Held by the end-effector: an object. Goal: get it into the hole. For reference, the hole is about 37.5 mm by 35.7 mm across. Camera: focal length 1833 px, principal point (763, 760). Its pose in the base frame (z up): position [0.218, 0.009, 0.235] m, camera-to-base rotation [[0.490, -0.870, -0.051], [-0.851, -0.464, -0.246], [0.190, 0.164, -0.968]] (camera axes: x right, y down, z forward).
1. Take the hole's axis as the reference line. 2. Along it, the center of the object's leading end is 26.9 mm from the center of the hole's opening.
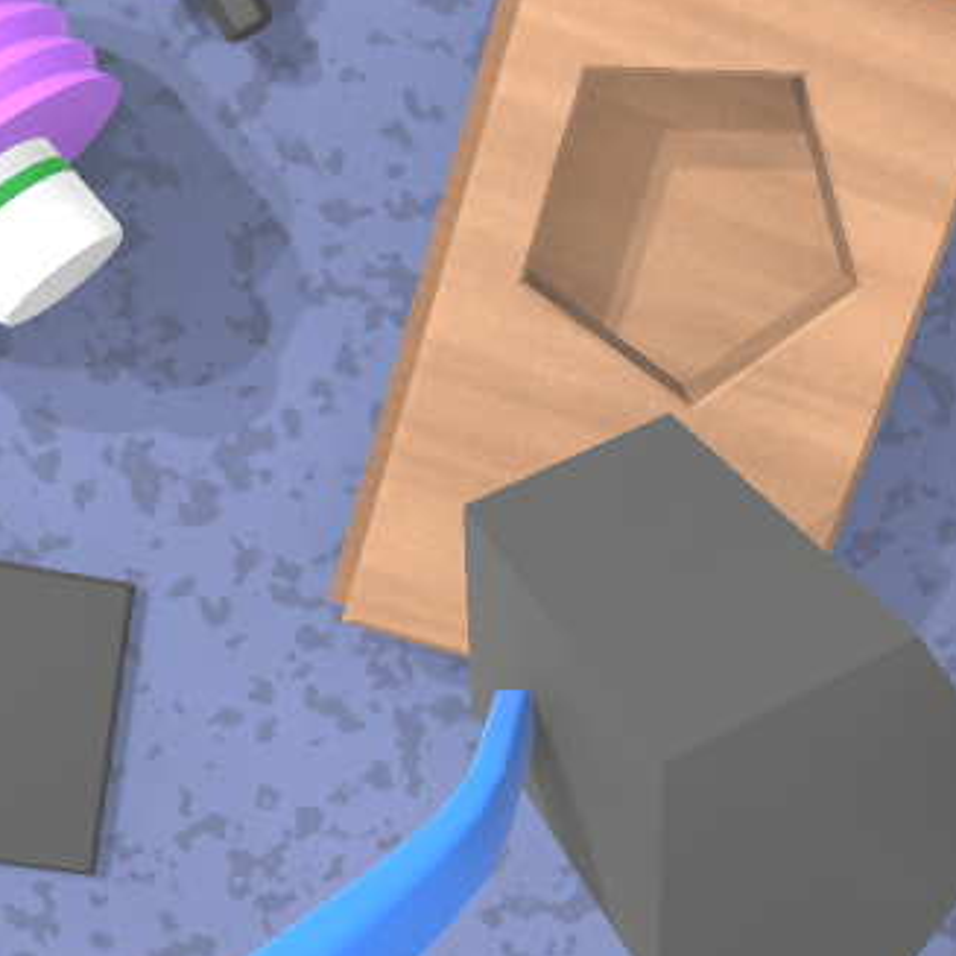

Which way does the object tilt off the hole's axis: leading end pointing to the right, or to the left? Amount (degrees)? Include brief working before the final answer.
Leading end at (613, 587)
50 mm back along its center line: (832, 840)
If it were straight, that would be at (638, 777)
The difference has a component of 197.5 px to the right
At about 12.43 px/mm, that's 197.5 / 12.43 = 15.9 mm
Its rear end leans asin(15.9 / 50) = 19° that way, so its leading end points to the left
So: 19° left
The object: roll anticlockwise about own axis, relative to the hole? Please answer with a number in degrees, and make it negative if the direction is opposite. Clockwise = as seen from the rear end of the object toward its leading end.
20
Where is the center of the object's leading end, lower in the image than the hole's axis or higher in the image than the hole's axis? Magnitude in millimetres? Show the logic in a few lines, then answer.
Leading end at (613, 587), hole at (694, 229)
Gap along the axis ≈ 26.9 mm
Pushed straight in, it lands at (604, 518)
Its miss has a component of 287.3 px toward the bottom of the picture
Scale that way ≈ 8.85 px/mm
Offset = 287.3 / 8.85 = 32.5 mm
So: 32.5 mm lower
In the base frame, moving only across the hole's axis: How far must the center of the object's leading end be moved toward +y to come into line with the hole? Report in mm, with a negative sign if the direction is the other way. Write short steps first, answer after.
Move to the right ≈ 11.0 mm, along [0.52, -0.85, 0.08]
Move toward the bottom of the picture ≈ -32.5 mm, along [-0.82, -0.52, -0.22]
y: 11.0 × -0.85 + -32.5 × -0.52 = 7.6 mm
So: 7.6
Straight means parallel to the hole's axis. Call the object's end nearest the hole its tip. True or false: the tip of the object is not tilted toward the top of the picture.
False
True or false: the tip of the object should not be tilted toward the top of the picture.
True
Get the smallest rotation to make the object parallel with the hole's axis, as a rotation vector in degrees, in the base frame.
[-20, -2, -5]
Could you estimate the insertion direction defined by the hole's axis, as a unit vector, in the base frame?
[0.23, 0.05, -0.97]
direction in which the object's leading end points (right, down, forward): [-0.42, -0.49, 0.76]
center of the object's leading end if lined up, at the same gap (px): (716, 261)
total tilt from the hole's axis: 21°
